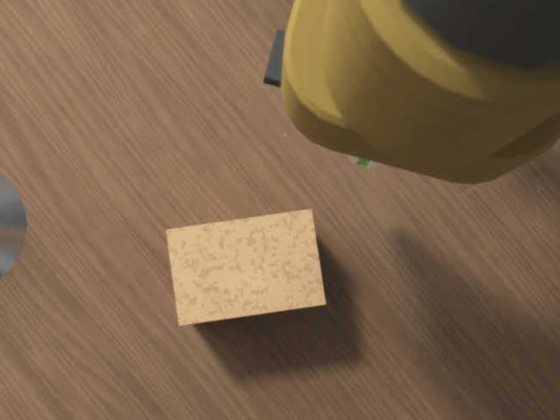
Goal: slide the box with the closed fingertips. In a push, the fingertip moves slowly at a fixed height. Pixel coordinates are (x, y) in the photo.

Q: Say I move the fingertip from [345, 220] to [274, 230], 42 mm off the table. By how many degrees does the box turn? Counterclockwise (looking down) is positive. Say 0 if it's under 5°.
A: 18

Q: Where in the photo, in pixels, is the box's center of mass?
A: [246, 269]
